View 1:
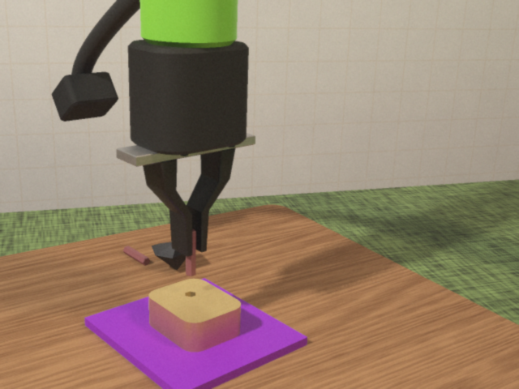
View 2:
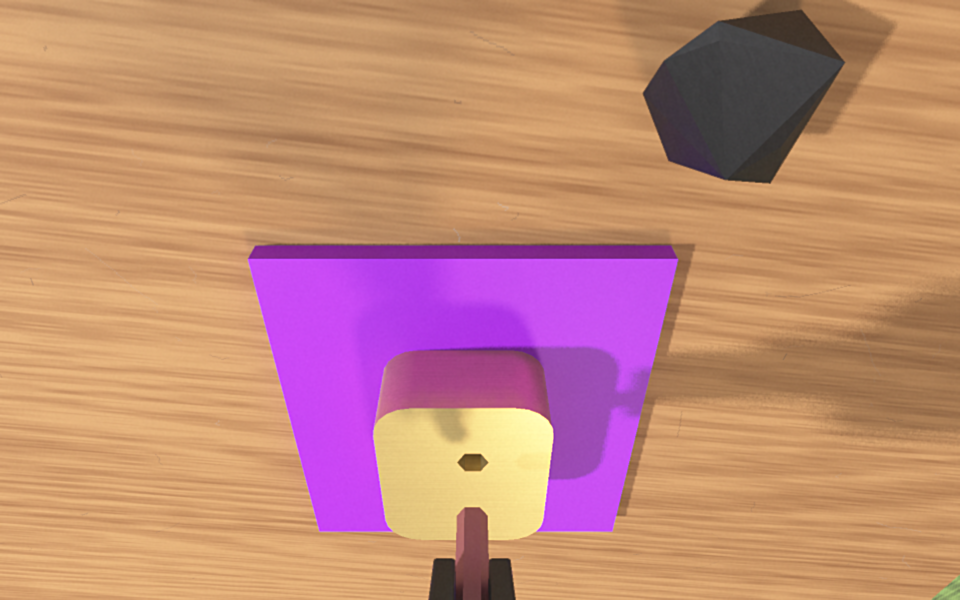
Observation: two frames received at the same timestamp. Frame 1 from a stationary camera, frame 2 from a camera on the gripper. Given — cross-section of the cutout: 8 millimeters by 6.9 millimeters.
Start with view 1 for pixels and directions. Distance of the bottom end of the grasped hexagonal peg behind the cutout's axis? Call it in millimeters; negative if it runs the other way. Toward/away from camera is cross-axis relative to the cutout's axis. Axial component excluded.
0
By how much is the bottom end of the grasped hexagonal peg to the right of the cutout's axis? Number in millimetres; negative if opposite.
0
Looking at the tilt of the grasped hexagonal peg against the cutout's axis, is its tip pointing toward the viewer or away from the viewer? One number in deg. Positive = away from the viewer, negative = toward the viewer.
0
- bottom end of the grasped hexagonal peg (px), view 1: (190, 274)
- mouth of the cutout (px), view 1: (190, 294)
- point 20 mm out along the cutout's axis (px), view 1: (190, 265)
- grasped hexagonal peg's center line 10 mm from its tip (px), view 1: (190, 260)
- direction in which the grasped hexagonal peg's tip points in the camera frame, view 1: [-0.03, 0.94, 0.33]
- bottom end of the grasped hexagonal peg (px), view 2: (472, 513)
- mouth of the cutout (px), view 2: (472, 462)
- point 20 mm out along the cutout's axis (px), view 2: (472, 536)
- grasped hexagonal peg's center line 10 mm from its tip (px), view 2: (472, 554)
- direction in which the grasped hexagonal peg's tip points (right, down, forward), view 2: [0.00, -0.59, 0.80]
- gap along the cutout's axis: 14 mm
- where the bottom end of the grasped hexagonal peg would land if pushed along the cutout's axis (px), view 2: (472, 463)
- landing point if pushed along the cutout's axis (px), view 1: (190, 294)
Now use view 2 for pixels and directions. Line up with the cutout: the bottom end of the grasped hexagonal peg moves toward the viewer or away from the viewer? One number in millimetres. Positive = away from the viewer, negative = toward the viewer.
0
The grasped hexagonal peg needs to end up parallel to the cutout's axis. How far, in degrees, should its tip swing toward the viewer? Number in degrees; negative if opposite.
0
